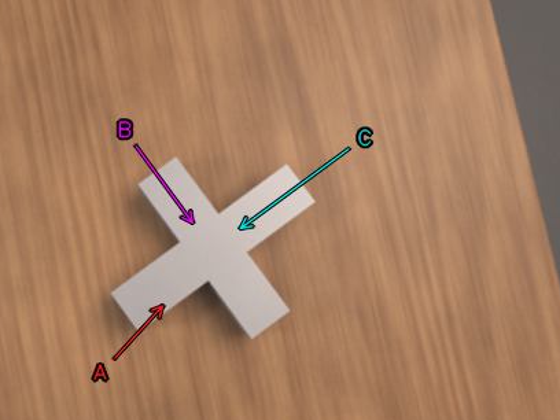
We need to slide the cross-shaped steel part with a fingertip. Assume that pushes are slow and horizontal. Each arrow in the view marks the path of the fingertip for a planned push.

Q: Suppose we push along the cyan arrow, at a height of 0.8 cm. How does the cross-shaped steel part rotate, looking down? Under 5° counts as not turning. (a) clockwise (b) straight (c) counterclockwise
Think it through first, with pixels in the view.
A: The push goes from (349, 148) to (240, 228).
In the view, it goes mostly left.
The center of mass is at (211, 248).
The push's line passes through the center of mass.
Pushing left, through the center of mass, slides it with almost no turn.
Answer: b
